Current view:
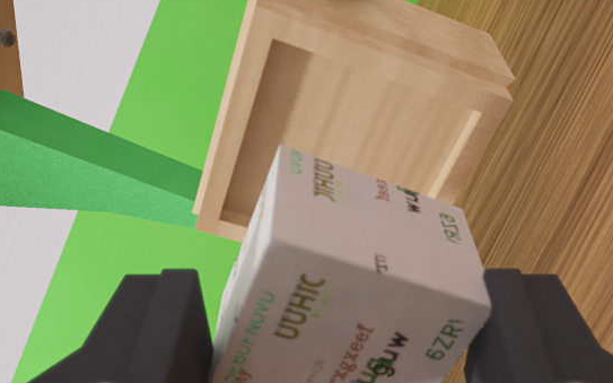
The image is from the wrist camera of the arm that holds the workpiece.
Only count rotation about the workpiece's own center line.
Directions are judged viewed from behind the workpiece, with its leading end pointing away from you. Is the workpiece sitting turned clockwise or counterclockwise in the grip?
Clockwise
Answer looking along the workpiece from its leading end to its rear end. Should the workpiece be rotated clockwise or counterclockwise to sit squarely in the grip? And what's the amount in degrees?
Clockwise, 22 deg
